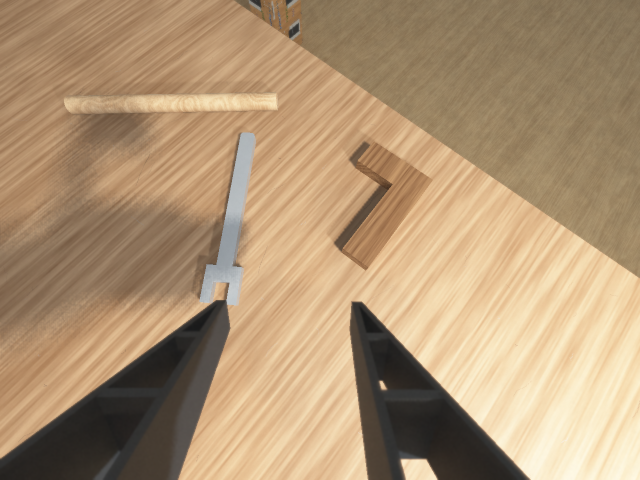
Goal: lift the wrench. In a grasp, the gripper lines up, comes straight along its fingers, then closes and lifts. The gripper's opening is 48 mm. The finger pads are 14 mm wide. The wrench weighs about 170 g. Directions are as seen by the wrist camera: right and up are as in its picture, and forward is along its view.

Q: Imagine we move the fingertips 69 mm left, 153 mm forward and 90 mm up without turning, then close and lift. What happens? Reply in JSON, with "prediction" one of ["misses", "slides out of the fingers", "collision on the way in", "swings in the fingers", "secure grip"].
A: {"prediction": "misses"}

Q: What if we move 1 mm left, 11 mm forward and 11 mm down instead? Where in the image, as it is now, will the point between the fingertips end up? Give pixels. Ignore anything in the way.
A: [290, 333]

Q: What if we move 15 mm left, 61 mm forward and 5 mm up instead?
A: [275, 280]
